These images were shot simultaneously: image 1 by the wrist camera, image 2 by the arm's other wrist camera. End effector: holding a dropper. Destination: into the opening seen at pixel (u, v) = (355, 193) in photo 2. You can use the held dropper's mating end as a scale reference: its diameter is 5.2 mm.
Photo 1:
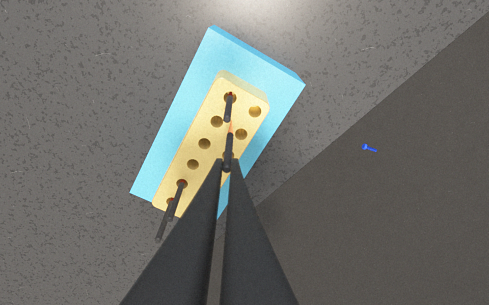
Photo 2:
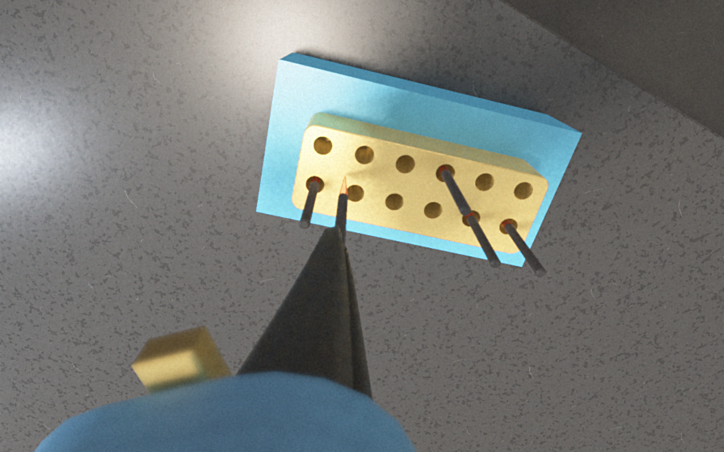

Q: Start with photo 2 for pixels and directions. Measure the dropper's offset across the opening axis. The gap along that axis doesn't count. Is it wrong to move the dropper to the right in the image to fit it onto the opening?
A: No

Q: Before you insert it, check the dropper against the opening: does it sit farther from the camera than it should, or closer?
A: Closer

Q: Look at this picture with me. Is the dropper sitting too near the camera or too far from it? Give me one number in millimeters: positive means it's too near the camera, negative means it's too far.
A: +12 mm

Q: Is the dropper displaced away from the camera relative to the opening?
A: No
